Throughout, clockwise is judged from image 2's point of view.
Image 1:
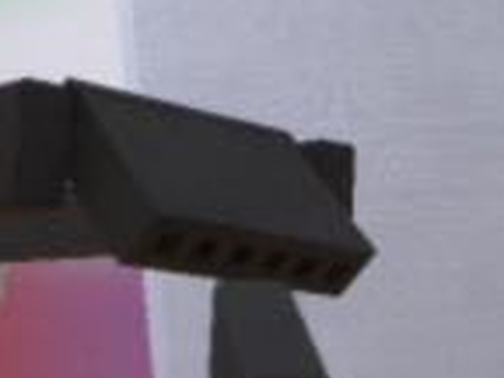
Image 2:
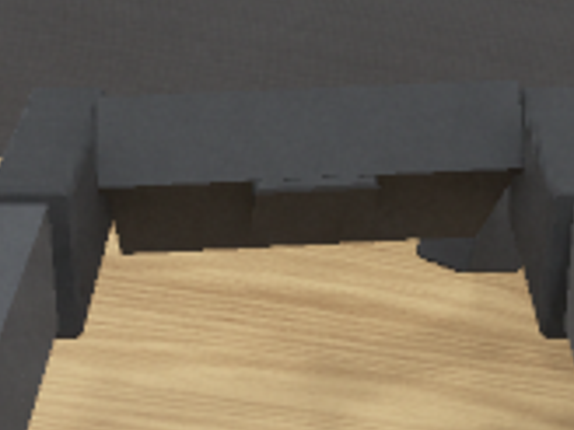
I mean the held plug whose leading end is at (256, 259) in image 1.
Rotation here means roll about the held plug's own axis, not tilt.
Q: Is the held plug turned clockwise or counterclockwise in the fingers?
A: Counterclockwise
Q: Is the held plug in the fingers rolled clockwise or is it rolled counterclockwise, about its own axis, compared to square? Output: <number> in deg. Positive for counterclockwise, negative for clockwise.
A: 4
